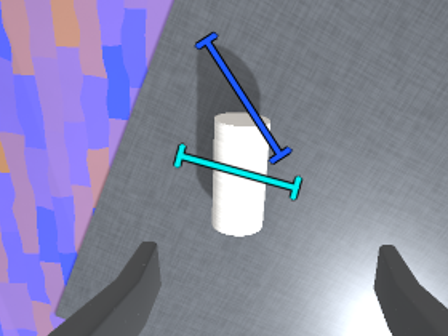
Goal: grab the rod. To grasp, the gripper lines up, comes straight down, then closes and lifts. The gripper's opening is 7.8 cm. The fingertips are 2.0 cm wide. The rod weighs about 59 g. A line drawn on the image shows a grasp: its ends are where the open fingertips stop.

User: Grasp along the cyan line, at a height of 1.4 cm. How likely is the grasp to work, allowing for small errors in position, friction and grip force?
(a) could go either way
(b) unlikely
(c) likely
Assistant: c
